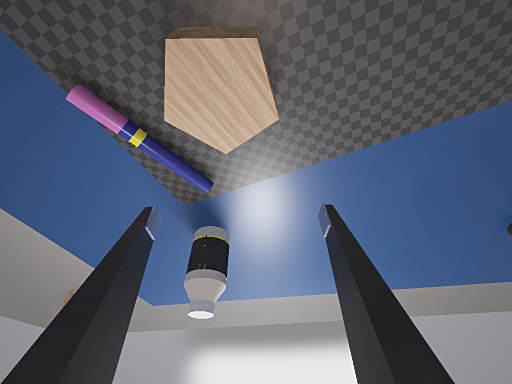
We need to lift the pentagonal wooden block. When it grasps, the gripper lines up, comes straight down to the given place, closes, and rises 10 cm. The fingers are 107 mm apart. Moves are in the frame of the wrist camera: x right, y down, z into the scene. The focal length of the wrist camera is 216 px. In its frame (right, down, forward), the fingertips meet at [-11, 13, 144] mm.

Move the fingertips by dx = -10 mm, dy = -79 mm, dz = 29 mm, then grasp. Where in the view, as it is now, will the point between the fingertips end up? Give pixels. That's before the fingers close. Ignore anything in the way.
[229, 108]

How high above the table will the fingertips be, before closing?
17 mm

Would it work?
Yes.
